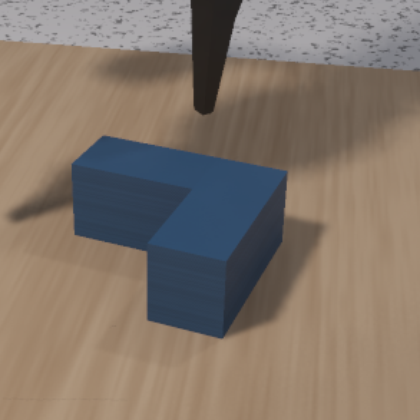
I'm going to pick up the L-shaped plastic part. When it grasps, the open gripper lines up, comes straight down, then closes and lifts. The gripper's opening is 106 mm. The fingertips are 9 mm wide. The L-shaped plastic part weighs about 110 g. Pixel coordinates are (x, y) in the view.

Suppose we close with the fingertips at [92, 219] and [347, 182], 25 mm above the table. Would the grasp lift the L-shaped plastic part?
Yes.
